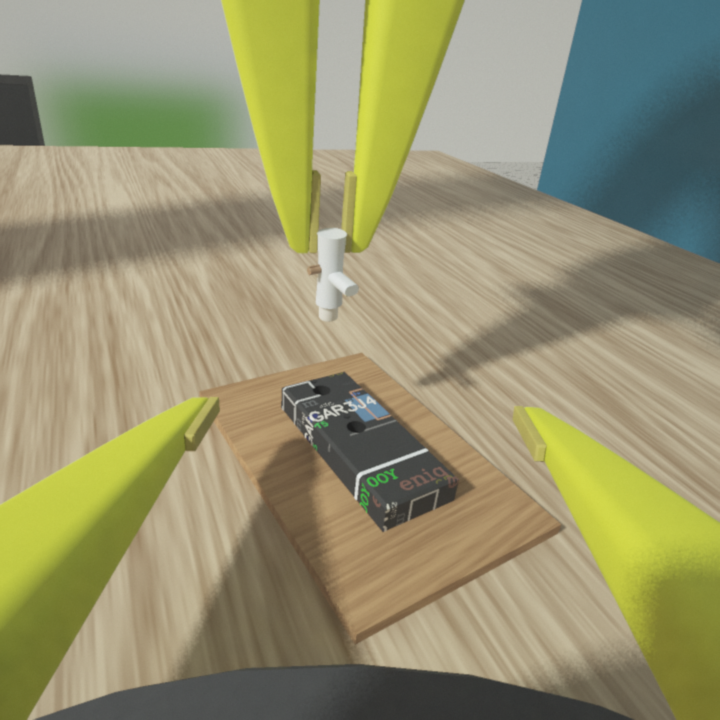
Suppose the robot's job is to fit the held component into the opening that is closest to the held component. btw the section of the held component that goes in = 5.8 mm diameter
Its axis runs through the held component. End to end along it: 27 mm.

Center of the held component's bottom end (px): [328, 317]
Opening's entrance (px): [321, 390]
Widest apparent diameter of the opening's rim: 18 px
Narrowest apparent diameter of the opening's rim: 10 px
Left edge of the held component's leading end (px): [318, 316]
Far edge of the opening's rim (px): [321, 385]
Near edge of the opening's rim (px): [321, 395]
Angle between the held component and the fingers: 3.8 degrees
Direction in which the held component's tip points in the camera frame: [-0.08, 0.82, 0.57]
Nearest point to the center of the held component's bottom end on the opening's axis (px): [325, 312]
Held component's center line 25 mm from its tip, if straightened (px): [333, 237]
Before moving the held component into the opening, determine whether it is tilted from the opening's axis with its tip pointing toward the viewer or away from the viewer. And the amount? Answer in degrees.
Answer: Away, 4.1 degrees
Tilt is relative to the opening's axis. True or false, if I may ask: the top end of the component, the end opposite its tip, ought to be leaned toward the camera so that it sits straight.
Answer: False
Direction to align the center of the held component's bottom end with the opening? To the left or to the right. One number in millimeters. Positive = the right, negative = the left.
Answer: -0.9
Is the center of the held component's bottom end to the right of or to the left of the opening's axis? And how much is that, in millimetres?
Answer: Right, 0.9 mm
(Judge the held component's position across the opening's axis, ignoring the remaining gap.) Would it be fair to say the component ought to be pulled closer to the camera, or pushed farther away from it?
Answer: pushed
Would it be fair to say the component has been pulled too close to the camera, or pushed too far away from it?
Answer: pulled
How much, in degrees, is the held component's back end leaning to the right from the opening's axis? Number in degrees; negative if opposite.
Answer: -0.8
